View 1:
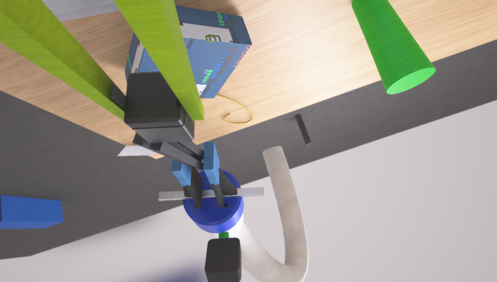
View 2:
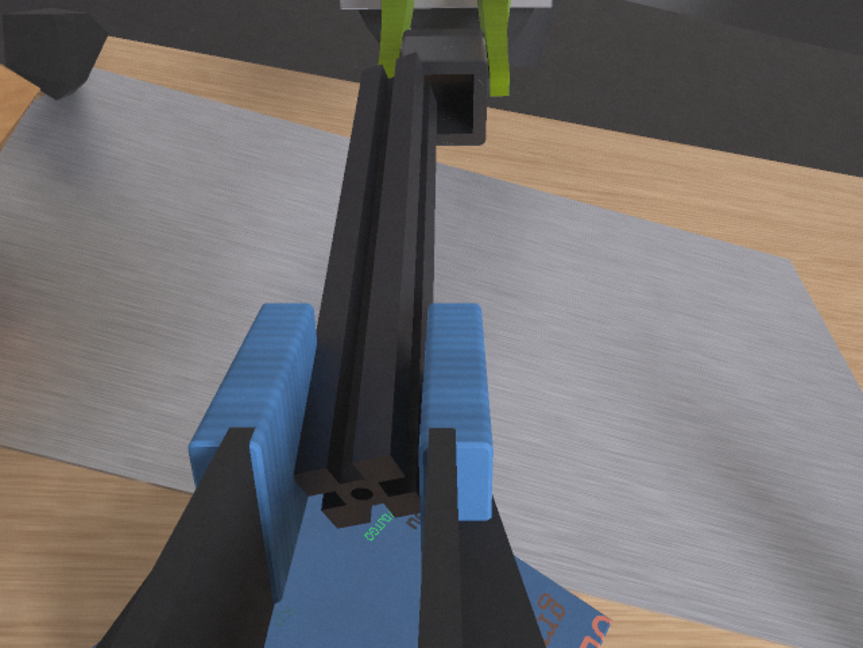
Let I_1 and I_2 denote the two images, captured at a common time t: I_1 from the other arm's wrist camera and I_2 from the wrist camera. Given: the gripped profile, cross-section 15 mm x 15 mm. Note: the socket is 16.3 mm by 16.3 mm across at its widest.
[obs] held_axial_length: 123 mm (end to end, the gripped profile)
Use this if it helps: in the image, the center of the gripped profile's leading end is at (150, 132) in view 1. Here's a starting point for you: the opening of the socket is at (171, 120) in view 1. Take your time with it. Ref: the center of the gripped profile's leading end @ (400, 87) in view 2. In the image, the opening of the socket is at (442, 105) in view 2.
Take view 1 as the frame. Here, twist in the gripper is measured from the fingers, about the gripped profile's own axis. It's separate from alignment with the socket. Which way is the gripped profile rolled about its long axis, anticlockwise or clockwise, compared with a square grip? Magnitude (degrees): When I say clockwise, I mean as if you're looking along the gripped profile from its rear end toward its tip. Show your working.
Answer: Across its tip, its midline runs from (145, 146) to (155, 119)
Square in the fingers, that would run from (150, 147) to (151, 118)
So it's rolled about 20° anticlockwise
Answer: 20° anticlockwise
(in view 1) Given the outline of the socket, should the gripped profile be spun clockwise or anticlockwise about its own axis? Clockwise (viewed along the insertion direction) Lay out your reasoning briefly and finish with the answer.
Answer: Across its tip, its midline runs from (145, 146) to (155, 119)
Matched to the socket, that would run from (150, 147) to (151, 118)
So it's rolled about 20° anticlockwise
Answer: Clockwise
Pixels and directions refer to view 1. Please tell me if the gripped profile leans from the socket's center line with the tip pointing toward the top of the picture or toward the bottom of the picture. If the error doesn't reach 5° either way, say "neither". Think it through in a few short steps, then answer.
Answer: Tip at (150, 132)
50 mm back along its center line: (177, 147)
If it were straight, that would be at (176, 156)
The difference has a component of 8.8 px toward the top of the picture
At about 1.44 px/mm, that's 8.8 / 1.44 = 6.1 mm
Its rear end leans asin(6.1 / 50) = 7° that way, so its tip points toward the bottom of the picture
Answer: Down
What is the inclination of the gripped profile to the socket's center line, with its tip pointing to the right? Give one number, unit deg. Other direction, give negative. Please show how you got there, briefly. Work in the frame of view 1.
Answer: Tip at (150, 132)
50 mm back along its center line: (177, 147)
If it were straight, that would be at (176, 156)
The difference has a component of 0.0 px to the left
At about 1.47 px/mm, that's 0.0 / 1.47 = 0.0 mm
Its rear end leans asin(0.0 / 50) = 0° that way
Answer: 0
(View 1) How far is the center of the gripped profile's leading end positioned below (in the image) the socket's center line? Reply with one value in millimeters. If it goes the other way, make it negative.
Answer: +6.0
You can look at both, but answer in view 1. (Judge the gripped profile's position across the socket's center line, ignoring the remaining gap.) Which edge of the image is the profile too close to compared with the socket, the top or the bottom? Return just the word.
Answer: bottom
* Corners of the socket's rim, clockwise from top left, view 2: (411, 74), (474, 74), (472, 133), (413, 134)
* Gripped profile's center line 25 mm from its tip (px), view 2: (395, 137)
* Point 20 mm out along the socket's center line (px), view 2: (442, 135)
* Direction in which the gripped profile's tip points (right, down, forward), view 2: [0.01, -0.70, 0.71]
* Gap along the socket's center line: 1.9 mm
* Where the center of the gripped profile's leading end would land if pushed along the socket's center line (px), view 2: (400, 84)
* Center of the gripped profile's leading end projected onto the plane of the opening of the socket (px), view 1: (149, 131)
